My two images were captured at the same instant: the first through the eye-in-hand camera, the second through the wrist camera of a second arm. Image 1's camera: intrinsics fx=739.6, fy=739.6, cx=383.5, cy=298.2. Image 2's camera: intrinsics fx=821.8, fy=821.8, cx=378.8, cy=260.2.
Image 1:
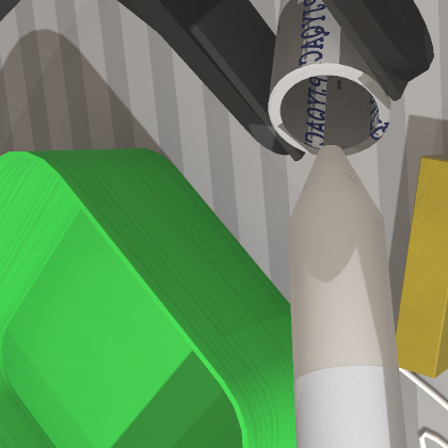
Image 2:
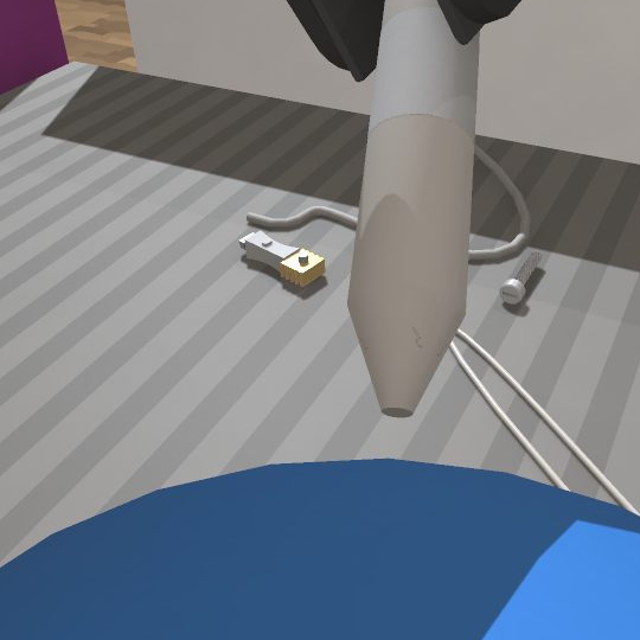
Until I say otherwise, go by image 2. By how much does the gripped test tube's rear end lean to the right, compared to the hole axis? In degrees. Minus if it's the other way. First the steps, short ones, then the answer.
Tip at [397, 412]
50 mm back along its center line: [423, 112]
If it were straight, that would be at [406, 73]
The difference has a component of 19.2 px to the right
At about 6.46 px/mm, that's 19.2 / 6.46 = 3.0 mm
Its rear end leans asin(3.0 / 50) = 3° that way, so its tip points to the left
So: 3
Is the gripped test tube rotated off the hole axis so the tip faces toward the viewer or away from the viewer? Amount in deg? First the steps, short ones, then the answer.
Tip at [397, 412]
50 mm back along its center line: [423, 112]
If it were straight, that would be at [406, 73]
The difference has a component of 32.0 px away from the viewer
At about 3.04 px/mm, that's 32.0 / 3.04 = 10.5 mm
Its rear end leans asin(10.5 / 50) = 12° that way, so its tip points toward the viewer
So: 12 deg toward
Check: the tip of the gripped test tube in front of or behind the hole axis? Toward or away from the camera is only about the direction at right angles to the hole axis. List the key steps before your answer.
Image 2: tip at [397, 412], hole at [387, 469]
Image 1: tip at [330, 151], hole at [329, 114]
Let g be the gap along the axis, d the offset away from image 2's camera, and s the offset to the right in image 2
s ≈ 1.0 mm
In image 2 it looks 7.4 mm out along the axis: 1.0 g - 0.03 d = 7.4
In image 1 it looks 0.5 mm across the axis (right is positive): 0.69 d - 0.72 s = 0.5
Solving: g = 7.5 mm, d = 1.8 mm
So: Behind
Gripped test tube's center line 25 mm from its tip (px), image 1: [339, 277]
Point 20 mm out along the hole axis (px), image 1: [325, 196]
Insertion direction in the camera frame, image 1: [-0.01, -0.83, 0.56]
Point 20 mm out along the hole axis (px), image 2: [392, 316]
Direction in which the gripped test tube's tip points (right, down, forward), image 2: [-0.09, 0.88, -0.47]
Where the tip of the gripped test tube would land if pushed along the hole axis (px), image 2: [395, 470]
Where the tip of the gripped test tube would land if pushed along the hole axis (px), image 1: [331, 122]
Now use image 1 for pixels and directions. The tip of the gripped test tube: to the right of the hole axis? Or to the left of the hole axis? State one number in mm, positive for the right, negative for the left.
0.5
